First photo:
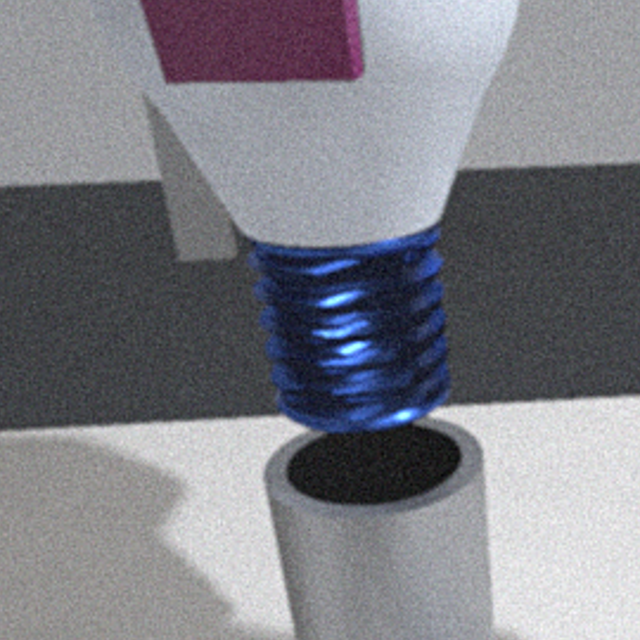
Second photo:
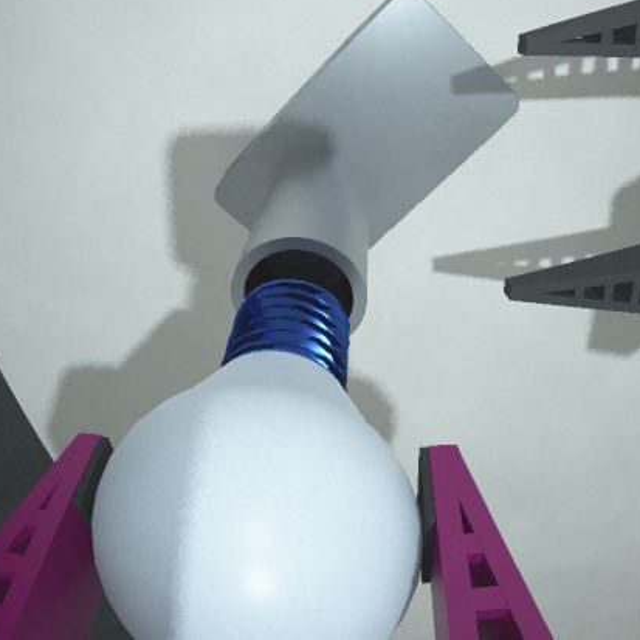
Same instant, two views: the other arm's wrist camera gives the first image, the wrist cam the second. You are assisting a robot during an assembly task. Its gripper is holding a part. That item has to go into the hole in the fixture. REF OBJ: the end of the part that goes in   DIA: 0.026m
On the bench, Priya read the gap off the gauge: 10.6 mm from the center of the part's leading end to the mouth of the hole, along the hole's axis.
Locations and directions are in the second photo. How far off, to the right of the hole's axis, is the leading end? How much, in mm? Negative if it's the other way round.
0.0

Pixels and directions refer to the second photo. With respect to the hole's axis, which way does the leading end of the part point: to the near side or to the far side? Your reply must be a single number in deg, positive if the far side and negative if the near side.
0
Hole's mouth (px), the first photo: (375, 460)
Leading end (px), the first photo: (365, 397)
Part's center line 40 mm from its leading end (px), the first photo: (327, 104)
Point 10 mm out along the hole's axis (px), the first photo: (367, 401)
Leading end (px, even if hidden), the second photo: (293, 325)
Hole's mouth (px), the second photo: (298, 298)
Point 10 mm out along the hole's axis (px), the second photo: (293, 322)
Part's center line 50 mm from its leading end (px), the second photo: (262, 504)
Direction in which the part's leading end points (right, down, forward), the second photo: [-0.03, -0.43, 0.90]
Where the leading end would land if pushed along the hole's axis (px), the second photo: (298, 299)
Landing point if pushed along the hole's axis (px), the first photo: (373, 460)
